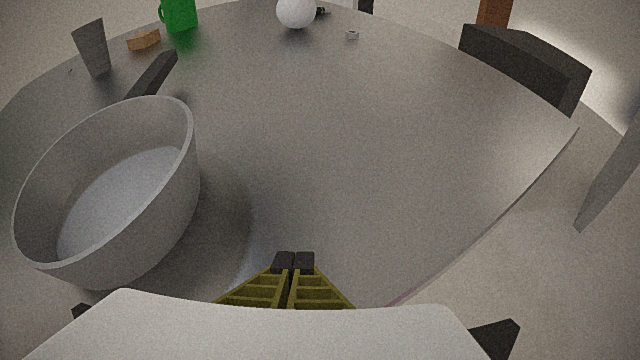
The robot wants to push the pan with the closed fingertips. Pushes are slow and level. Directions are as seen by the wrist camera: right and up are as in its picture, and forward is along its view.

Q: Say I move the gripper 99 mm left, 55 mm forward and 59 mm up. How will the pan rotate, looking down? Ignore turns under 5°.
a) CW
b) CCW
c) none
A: b

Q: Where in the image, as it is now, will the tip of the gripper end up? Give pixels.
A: (166, 151)
